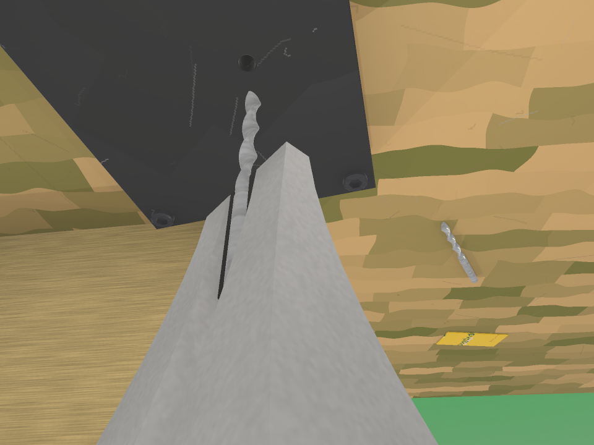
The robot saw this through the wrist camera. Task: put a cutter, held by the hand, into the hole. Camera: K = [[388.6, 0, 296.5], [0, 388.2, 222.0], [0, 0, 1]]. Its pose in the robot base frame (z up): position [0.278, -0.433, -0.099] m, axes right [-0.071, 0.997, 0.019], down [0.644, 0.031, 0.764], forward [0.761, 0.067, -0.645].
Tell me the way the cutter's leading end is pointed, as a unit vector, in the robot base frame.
[0.00, 0.00, -1.00]

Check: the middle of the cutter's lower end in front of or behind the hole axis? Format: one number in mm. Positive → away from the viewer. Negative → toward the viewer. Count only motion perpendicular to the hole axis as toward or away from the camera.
-0.8

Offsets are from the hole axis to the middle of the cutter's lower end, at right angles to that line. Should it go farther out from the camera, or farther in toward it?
Farther out from the camera, 0.8 mm.

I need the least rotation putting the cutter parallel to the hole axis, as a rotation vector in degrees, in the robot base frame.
[0, 0, 0]

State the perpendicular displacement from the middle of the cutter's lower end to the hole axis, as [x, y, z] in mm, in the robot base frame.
[0.6, -2.2, 0.0]

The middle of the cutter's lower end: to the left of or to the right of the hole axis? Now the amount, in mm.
right, 2.1 mm

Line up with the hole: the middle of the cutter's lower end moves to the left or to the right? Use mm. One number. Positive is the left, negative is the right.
2.1

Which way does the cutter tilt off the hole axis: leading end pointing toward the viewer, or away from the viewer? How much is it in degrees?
0.0°

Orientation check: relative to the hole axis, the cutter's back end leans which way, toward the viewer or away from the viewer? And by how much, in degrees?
0.0°

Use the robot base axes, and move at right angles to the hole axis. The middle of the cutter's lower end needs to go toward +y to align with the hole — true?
no

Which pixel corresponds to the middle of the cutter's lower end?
x=253, y=97

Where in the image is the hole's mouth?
x=246, y=63

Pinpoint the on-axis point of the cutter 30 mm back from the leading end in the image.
x=242, y=214

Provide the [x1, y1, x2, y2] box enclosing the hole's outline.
[238, 55, 255, 72]

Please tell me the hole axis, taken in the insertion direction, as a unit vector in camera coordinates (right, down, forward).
[-0.02, -0.76, 0.64]

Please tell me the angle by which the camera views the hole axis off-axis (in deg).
28.1°

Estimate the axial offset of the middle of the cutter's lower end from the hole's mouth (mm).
13.5 mm

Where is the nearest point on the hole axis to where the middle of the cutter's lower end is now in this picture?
x=242, y=99

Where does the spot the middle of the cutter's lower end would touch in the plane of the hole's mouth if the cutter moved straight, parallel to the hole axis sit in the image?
x=257, y=62
